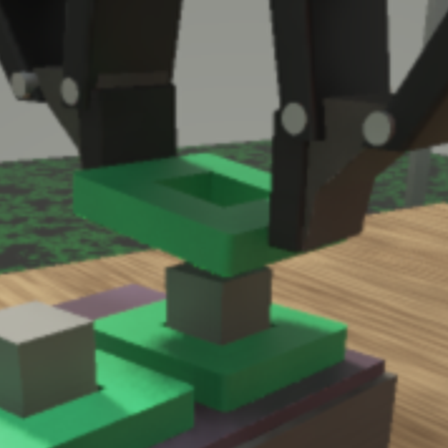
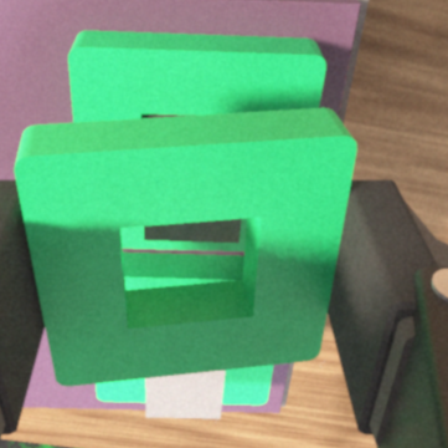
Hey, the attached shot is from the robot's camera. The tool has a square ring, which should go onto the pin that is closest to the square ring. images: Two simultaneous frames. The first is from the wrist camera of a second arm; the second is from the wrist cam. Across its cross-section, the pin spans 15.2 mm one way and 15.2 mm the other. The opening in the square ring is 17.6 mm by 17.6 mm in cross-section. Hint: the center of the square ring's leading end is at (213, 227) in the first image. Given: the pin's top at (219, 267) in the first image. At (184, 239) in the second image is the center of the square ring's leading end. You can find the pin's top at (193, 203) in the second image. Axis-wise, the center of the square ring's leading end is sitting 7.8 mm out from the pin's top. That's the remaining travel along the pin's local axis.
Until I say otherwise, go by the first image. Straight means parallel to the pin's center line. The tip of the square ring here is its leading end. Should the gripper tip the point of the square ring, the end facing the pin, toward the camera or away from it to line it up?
Toward the camera
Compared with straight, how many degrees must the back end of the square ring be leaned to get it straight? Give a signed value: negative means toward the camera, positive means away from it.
+4°
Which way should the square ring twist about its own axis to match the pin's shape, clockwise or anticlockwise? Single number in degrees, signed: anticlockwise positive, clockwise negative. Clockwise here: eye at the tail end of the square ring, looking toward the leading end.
-2
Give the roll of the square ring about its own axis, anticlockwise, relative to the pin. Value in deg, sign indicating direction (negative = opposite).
2
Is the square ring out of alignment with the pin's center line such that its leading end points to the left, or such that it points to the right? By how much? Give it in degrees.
left, 6°
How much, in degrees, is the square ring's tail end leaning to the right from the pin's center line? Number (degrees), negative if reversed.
6
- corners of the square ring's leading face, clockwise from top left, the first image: (67, 212), (203, 187), (351, 240), (226, 279)
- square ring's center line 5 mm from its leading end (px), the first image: (216, 201)
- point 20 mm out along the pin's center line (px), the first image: (221, 161)
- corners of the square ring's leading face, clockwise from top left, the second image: (19, 124), (337, 105), (304, 322), (60, 346)
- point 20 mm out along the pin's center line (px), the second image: (193, 300)
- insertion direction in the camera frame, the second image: [0.00, -0.55, 0.84]
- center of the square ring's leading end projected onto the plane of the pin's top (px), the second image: (185, 206)
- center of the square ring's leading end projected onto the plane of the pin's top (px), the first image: (212, 267)
